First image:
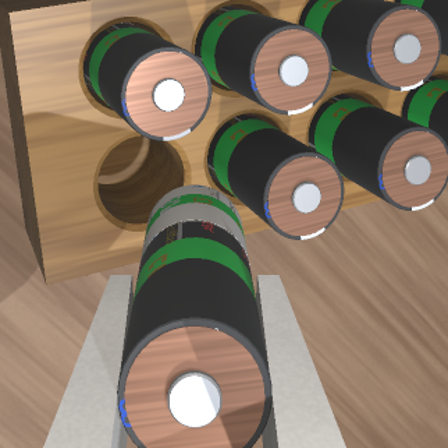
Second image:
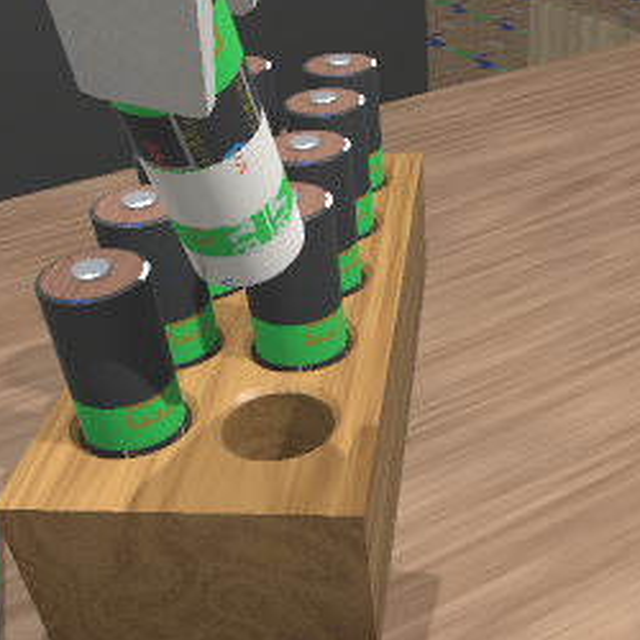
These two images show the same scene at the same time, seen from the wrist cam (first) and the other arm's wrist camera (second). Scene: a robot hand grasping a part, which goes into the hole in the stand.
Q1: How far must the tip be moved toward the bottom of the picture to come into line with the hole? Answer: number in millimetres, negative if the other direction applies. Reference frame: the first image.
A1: 0.3
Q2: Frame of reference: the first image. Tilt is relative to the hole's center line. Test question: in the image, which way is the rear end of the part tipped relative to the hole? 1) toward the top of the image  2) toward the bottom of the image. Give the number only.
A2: 1
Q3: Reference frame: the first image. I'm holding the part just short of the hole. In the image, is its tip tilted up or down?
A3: Down
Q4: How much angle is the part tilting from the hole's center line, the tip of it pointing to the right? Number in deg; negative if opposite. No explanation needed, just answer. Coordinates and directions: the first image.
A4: 19
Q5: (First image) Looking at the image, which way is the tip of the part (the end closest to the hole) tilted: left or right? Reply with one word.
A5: right
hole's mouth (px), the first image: [143, 181]
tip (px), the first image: [194, 232]
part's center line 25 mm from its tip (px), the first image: [194, 274]
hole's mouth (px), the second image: [277, 419]
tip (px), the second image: [248, 245]
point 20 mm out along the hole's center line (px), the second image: [263, 336]
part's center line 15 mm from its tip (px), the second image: [220, 180]
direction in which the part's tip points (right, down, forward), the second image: [0.17, 0.53, 0.83]
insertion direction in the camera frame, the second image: [0.05, 0.77, 0.63]
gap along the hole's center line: 38.7 mm
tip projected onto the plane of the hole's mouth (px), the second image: [277, 416]
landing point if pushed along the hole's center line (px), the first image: [147, 179]
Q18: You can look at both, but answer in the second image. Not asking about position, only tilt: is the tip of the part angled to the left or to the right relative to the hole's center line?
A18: right
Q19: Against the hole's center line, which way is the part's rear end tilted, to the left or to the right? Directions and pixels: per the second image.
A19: left
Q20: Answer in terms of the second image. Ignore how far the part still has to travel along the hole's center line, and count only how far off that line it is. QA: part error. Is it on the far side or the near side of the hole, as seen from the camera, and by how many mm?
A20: Far side, 1.1 mm
